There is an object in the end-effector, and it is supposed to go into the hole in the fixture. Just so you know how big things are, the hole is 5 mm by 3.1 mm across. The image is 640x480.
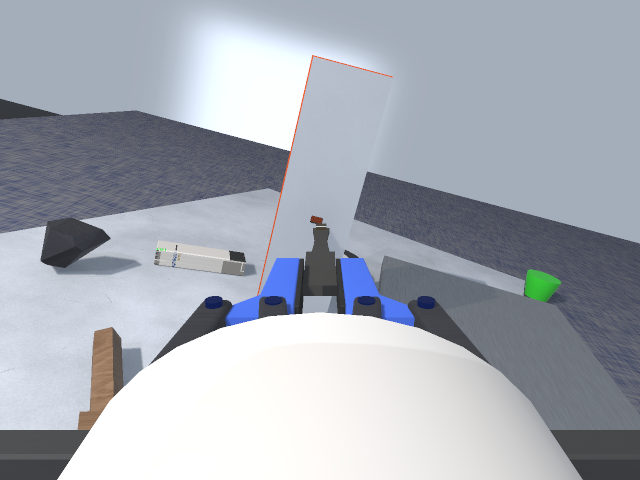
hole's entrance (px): (316,220)
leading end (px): (321,226)
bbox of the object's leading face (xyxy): [316, 223, 326, 229]
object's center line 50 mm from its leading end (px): (320,266)
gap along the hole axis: 1.7 mm
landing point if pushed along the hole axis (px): (321,225)
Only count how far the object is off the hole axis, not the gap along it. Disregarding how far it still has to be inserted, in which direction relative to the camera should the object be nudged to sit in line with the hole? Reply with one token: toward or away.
toward
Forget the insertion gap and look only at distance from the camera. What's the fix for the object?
Move it toward the camera.
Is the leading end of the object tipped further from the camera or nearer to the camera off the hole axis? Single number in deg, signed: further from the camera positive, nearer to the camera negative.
0
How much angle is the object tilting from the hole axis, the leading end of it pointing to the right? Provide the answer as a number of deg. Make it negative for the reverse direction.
1
